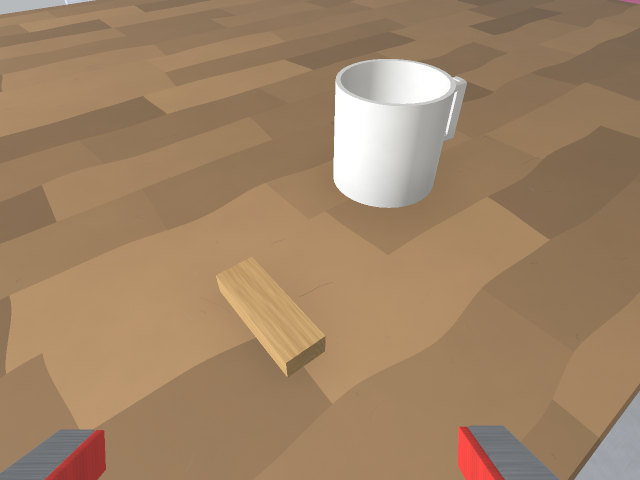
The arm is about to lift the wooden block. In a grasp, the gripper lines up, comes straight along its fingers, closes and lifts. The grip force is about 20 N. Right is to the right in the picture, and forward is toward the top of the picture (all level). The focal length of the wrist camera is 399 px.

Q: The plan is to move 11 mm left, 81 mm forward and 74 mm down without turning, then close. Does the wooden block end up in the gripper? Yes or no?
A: Yes

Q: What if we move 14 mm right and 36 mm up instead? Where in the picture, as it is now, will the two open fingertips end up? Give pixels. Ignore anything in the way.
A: (110, 384) and (568, 380)

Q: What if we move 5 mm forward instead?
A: (113, 428) and (452, 425)
